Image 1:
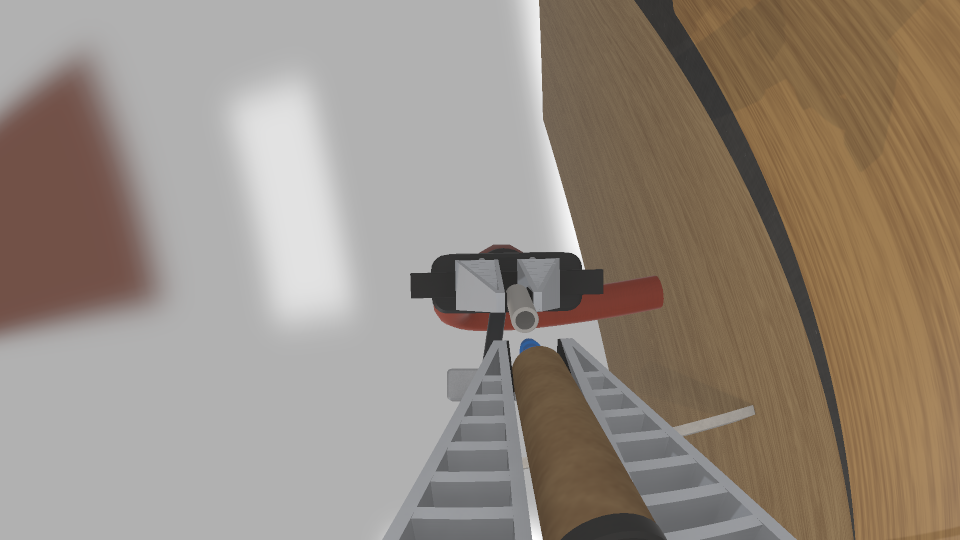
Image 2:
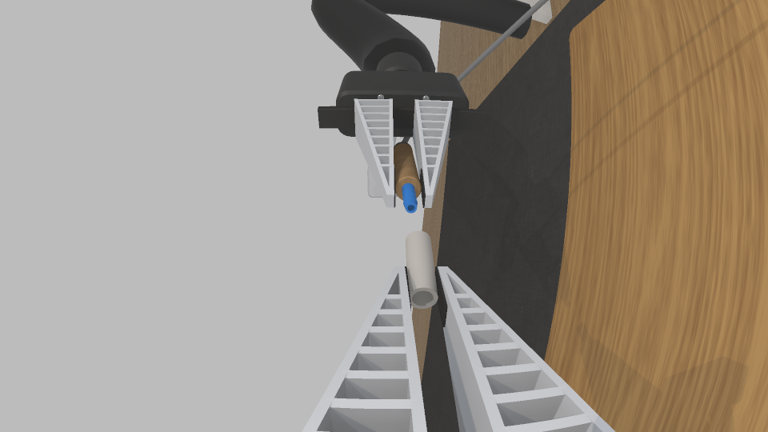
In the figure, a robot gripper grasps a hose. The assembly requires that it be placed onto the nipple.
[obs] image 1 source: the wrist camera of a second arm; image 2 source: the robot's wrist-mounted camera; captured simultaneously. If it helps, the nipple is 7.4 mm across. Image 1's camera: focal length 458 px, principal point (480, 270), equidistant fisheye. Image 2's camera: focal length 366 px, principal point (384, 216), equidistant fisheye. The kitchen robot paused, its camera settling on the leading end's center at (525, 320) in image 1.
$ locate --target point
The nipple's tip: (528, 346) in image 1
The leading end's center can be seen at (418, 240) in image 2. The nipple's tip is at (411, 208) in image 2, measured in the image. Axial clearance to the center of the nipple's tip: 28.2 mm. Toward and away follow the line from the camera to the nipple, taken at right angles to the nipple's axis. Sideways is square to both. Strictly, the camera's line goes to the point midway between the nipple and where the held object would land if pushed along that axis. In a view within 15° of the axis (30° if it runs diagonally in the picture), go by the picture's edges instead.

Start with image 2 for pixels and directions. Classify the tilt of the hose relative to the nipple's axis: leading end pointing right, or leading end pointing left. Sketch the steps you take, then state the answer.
Leading end at (418, 240)
30 mm back along its center line: (422, 288)
If it were straight, that would be at (424, 280)
The difference has a component of 3.3 px left
At about 2.75 px/mm, that's 3.3 / 2.75 = 1.2 mm
Its rear end leans asin(1.2 / 30) = 2° that way, so its leading end points right
So: Right
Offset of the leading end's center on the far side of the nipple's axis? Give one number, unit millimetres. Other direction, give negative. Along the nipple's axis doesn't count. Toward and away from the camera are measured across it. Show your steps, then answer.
Leading end at (418, 240), nipple at (411, 208)
Gap along the axis ≈ 28.2 mm
Pushed straight on, it lands at (413, 213)
Its miss has a component of 5.5 px away from the camera
Scale that way ≈ 1.82 px/mm
Offset = 5.5 / 1.82 = 3.0 mm
So: 3.0
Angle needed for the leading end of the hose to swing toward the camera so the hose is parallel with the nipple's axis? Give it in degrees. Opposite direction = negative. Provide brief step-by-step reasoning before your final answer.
If it were straight, the hose would be seen about 29° from end-on
It's seen about 37° from end-on
Its rear end leans 37 - 29 = 8° away from the camera, so its leading end points toward the camera
So: -8
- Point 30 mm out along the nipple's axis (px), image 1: (521, 326)
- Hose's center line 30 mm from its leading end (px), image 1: (517, 298)
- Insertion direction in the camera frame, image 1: [0.00, 0.10, -0.99]
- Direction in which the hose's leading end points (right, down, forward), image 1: [0.02, 0.23, -0.97]
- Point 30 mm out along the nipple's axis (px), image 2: (415, 236)
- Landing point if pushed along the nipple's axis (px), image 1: (533, 338)
